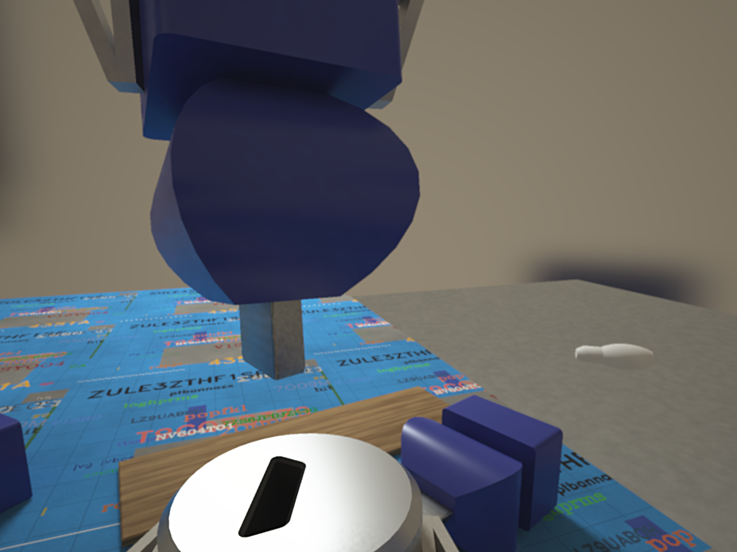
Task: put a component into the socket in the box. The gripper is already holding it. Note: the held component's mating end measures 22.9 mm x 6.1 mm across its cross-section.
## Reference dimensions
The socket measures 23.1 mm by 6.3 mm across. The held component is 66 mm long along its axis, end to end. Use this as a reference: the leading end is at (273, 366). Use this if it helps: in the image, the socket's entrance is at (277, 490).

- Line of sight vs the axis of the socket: 57 deg
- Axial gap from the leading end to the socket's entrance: 24.2 mm
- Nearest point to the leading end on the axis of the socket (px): (273, 366)
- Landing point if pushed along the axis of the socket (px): (277, 490)
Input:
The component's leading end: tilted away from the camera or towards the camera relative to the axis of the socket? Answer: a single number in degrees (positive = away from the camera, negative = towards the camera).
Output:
-8
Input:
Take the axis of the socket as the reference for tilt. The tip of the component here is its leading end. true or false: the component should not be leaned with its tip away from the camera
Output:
false
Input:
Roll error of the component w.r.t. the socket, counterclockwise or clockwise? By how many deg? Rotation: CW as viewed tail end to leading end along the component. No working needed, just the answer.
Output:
Counterclockwise, 30 deg
